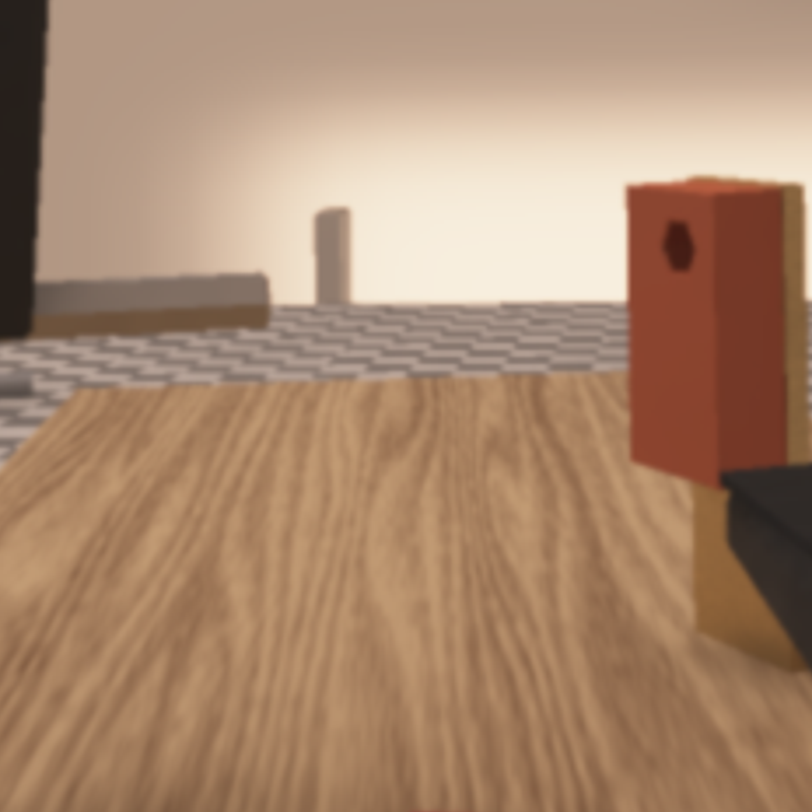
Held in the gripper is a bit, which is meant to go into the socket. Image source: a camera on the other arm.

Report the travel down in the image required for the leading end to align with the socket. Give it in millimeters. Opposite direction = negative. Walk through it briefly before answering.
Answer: Leading end at (267, 299), socket at (677, 247)
Gap along the axis ≈ 73.8 mm
Pushed straight in, it lands at (678, 264)
Its miss has a component of 16.9 px down in the image
Scale that way ≈ 5.94 px/mm
Offset = 16.9 / 5.94 = 2.8 mm
Answer: -2.8

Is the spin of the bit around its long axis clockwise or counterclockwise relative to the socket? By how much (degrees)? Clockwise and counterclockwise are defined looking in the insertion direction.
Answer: 0 degrees

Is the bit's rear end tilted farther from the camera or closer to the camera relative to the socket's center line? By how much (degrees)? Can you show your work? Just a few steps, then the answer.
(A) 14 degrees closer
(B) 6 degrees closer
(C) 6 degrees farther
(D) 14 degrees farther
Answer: If it were straight, the bit would be seen about 69° from end-on
It's seen about 83° from end-on
Its rear end leans 83 - 69 = 14° farther from the camera, so its leading end points closer to the camera
Answer: D

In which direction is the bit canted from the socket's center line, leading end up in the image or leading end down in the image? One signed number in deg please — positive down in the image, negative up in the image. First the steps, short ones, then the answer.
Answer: Leading end at (267, 299)
30 mm back along its center line: (62, 309)
If it were straight, that would be at (70, 316)
The difference has a component of 7.1 px up in the image
At about 6.96 px/mm, that's 7.1 / 6.96 = 1.0 mm
Its rear end leans asin(1.0 / 30) = 2° that way, so its leading end points down in the image
Answer: +2

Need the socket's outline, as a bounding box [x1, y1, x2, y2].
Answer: [662, 221, 693, 274]

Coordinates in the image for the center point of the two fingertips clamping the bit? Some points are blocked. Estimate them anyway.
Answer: (1, 331)

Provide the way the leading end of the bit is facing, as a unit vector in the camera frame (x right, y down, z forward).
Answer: [0.96, -0.01, 0.28]

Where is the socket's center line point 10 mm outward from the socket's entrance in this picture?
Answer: (627, 251)

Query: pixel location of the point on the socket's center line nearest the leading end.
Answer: (267, 280)
